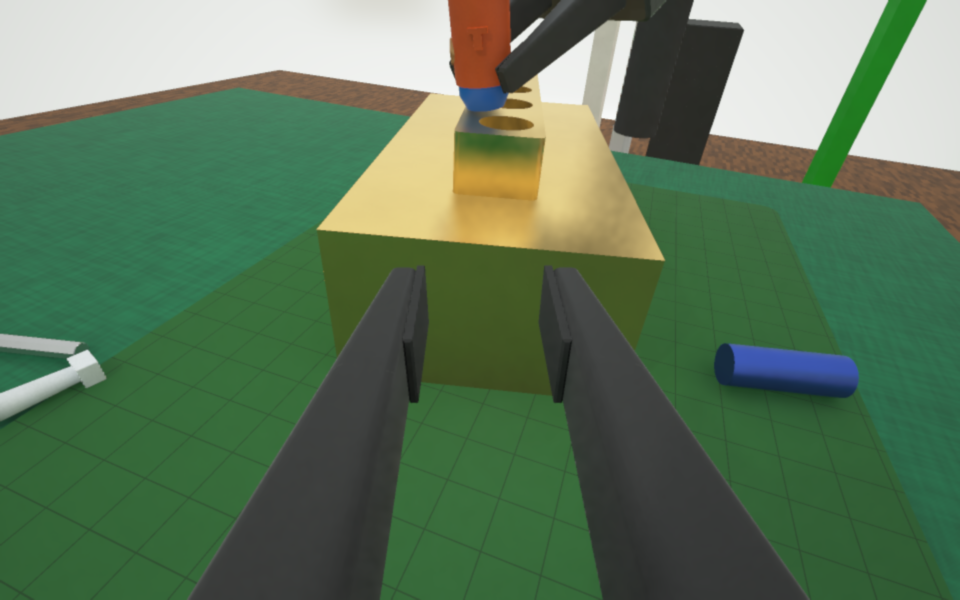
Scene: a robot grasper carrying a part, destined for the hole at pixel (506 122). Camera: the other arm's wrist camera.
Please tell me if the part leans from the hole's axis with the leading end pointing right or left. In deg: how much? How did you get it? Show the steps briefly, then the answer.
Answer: Leading end at [485, 106]
50 mm back along its center line: [479, 14]
If it were straight, that would be at [490, 14]
The difference has a component of 11.3 px left
At about 1.74 px/mm, that's 11.3 / 1.74 = 6.5 mm
Its top leans asin(6.5 / 50) = 7° that way, so its leading end points right
So: right, 7°
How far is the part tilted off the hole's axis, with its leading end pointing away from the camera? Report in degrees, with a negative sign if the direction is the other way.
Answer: 3
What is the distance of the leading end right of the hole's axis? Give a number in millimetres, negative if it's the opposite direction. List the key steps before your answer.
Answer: Leading end at [485, 106], hole at [506, 122]
Gap along the axis ≈ 1.8 mm
Pushed straight in, it lands at [485, 109]
Its miss has a component of 22.4 px left
Scale that way ≈ 1.64 px/mm
Offset = 22.4 / 1.64 = 13.7 mm
So: -13.7
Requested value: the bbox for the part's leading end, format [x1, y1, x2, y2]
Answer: [466, 101, 503, 111]
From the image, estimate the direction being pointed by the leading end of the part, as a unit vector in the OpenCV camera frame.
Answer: [0.08, 0.79, 0.60]
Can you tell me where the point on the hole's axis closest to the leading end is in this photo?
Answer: [506, 119]
